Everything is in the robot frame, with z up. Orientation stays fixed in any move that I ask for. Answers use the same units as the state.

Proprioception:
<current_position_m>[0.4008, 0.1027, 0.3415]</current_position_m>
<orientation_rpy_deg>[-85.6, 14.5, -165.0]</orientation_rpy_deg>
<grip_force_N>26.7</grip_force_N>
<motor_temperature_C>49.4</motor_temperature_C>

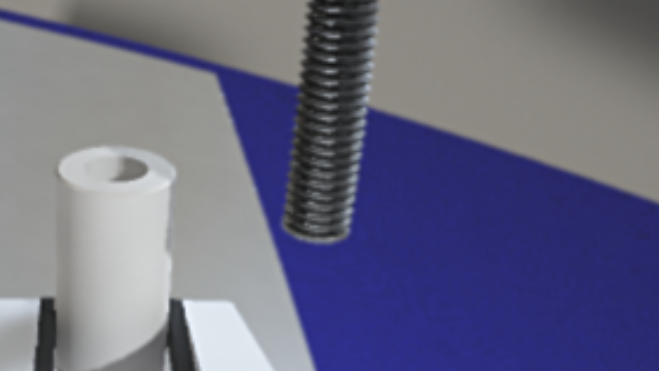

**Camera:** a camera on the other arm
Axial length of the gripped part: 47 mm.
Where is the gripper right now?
[0.4008, 0.1027, 0.3415]
